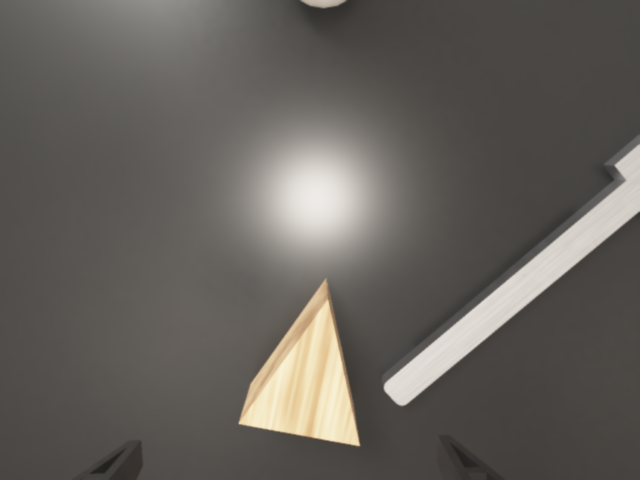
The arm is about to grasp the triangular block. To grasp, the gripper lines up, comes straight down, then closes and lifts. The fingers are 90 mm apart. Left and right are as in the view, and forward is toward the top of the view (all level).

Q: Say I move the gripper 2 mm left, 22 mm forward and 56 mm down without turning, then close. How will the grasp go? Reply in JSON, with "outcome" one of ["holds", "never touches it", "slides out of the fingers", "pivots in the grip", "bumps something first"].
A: {"outcome": "holds"}

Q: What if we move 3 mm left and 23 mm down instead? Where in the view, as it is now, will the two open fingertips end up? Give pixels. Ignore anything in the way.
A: (156, 414) and (412, 410)

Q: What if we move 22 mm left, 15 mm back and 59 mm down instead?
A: (143, 403) and (352, 399)

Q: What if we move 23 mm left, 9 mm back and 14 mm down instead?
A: (89, 453) and (356, 448)
